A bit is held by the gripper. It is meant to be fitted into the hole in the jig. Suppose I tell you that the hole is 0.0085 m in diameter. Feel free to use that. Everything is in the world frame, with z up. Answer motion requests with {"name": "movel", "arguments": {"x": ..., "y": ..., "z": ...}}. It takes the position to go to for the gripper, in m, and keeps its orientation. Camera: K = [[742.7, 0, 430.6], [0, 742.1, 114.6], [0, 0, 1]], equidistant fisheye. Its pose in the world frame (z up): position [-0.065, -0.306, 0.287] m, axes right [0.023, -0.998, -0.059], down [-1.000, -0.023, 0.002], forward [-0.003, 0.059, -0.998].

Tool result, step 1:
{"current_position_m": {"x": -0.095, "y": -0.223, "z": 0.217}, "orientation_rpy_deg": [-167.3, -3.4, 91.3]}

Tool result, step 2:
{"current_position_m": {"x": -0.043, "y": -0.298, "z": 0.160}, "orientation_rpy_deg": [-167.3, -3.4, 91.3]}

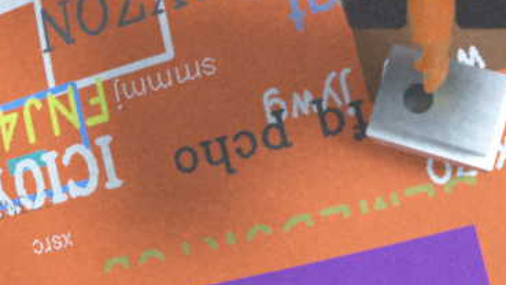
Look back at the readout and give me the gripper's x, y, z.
{"x": -0.043, "y": -0.298, "z": 0.160}
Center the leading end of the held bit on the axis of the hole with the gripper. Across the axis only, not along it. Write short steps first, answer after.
Now at {"x": -0.043, "y": -0.298, "z": 0.160}
Move by {"x": -0.003, "y": 0.004, "z": 0.000}
x: -0.043 - 0.003 = -0.046
y: -0.298 + 0.004 = -0.294
z: 0.160 + 0.000 = 0.160
Answer: {"name": "movel", "arguments": {"x": -0.046, "y": -0.294, "z": 0.160}}
